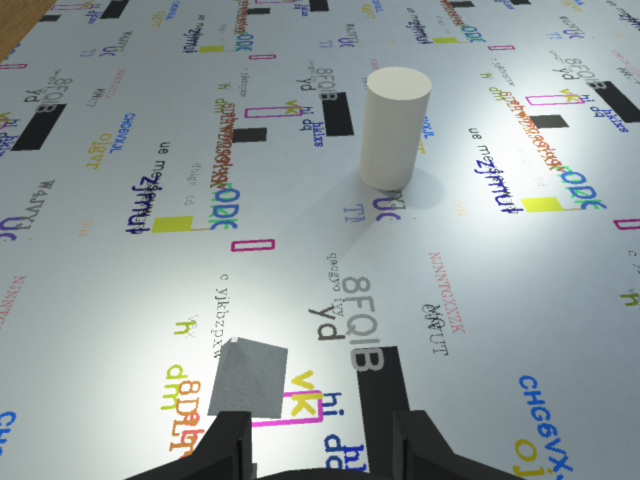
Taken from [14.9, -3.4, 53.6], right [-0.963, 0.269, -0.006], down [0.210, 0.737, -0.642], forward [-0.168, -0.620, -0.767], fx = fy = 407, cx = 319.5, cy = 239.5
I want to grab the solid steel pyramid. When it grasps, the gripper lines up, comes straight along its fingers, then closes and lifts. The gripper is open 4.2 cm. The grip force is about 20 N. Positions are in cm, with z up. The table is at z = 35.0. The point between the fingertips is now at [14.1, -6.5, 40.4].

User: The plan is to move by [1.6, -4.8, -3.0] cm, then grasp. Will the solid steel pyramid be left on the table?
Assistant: No

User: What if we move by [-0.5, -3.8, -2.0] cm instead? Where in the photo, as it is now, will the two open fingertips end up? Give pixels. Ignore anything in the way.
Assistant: [256, 349] and [362, 349]
